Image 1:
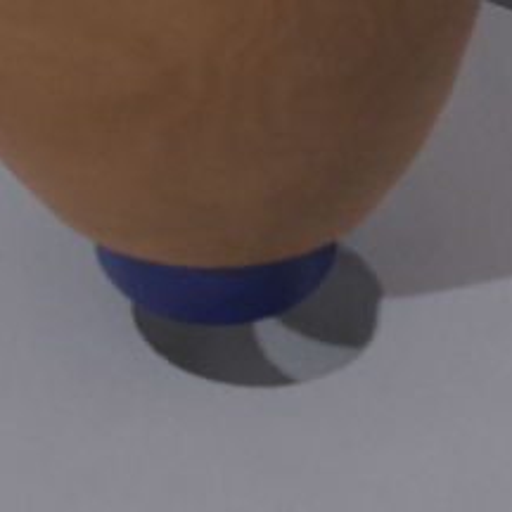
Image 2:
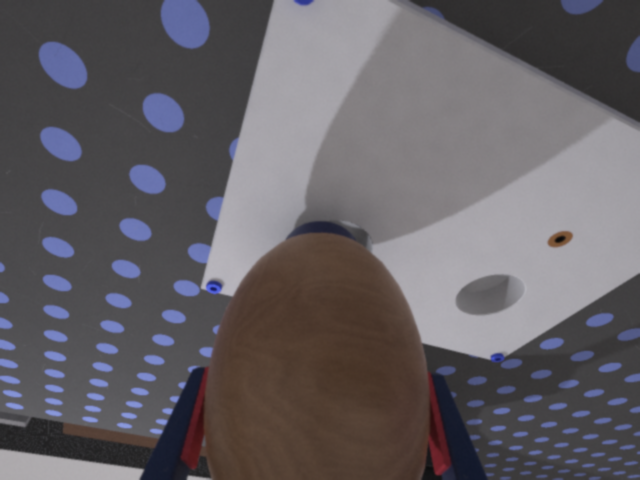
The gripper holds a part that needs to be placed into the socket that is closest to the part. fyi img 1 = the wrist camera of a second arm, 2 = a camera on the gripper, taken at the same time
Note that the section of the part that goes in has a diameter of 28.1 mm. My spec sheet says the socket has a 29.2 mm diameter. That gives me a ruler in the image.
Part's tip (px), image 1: (218, 251)
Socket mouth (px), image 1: (260, 300)
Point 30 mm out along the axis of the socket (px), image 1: (253, 73)
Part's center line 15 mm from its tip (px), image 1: (211, 142)
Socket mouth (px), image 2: (334, 249)
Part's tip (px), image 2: (320, 247)
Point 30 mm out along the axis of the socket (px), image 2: (336, 313)
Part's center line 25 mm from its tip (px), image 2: (319, 301)
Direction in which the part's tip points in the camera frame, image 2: [0.02, -0.68, 0.73]
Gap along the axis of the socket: 3.3 mm
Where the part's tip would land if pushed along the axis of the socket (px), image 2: (320, 241)
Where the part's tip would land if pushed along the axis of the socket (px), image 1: (219, 273)
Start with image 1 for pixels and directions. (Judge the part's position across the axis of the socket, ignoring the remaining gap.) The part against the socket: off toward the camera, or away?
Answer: away
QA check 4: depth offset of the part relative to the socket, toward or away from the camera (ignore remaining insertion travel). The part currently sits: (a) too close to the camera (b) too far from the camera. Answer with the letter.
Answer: b
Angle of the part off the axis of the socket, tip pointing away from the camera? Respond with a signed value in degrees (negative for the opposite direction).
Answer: 0
